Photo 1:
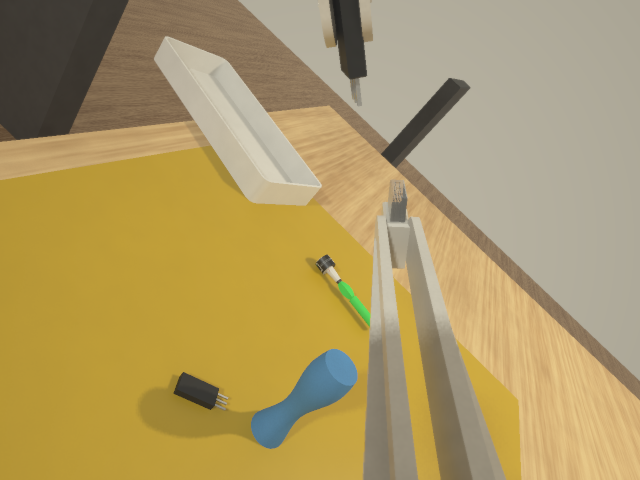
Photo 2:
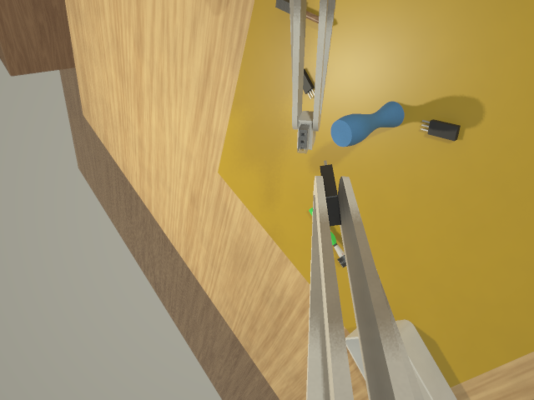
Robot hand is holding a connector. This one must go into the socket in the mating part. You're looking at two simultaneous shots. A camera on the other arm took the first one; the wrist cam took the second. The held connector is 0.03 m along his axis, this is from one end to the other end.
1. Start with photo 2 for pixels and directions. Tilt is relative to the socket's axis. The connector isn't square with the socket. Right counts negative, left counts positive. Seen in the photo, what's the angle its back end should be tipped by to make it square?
9°

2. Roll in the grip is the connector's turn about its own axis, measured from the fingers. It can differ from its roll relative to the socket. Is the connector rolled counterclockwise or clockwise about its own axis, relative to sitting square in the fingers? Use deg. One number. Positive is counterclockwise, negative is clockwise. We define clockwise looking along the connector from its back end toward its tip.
11

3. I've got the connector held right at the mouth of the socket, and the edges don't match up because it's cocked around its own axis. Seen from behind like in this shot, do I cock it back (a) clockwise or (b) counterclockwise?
a

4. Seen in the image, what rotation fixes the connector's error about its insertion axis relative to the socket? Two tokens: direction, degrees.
clockwise 11
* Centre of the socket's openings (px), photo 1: [398, 187]
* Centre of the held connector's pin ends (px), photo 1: [357, 102]
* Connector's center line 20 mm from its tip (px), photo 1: [347, 17]
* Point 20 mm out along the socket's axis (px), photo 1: [406, 118]
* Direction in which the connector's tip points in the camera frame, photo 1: [0.15, 0.84, 0.52]
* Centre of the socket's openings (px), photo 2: [302, 142]
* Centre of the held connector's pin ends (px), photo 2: [326, 169]
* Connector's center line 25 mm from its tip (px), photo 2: [331, 203]
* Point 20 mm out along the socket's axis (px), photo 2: [295, 160]
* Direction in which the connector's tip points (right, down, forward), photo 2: [0.05, -0.52, 0.85]
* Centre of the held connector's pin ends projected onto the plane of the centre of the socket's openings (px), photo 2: [331, 146]
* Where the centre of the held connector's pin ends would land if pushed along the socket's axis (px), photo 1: [353, 184]
